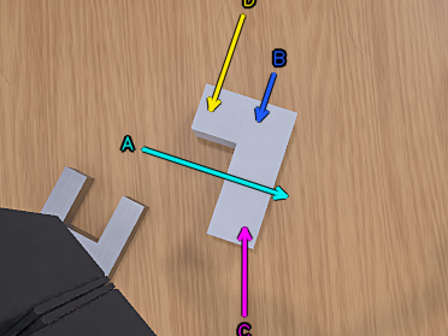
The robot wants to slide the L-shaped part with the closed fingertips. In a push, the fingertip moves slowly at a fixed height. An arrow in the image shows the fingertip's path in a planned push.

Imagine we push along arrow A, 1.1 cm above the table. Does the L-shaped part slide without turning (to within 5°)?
No
